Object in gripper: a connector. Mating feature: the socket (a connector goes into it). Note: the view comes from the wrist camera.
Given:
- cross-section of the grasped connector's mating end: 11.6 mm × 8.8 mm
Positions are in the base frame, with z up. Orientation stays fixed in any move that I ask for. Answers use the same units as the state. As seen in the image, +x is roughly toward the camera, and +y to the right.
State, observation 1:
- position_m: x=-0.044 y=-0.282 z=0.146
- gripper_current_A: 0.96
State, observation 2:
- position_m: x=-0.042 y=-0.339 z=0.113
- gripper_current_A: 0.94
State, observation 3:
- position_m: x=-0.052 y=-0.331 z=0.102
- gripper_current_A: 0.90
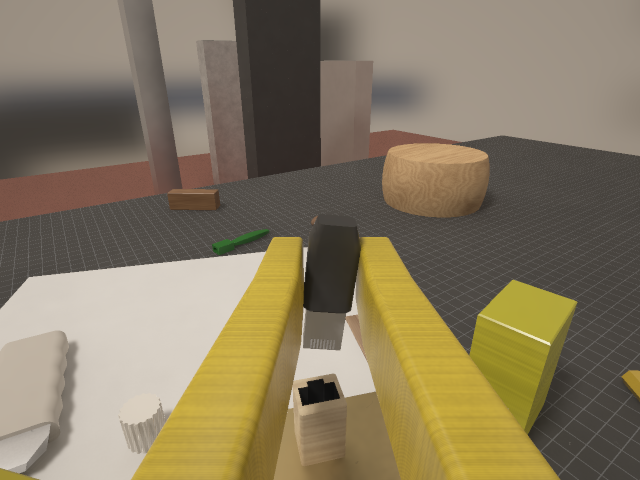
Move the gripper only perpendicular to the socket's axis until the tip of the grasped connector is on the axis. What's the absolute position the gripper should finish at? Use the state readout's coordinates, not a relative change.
x=-0.047 y=-0.332 z=0.102

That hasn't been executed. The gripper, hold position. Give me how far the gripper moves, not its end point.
x=0.000 y=0.000 z=0.000
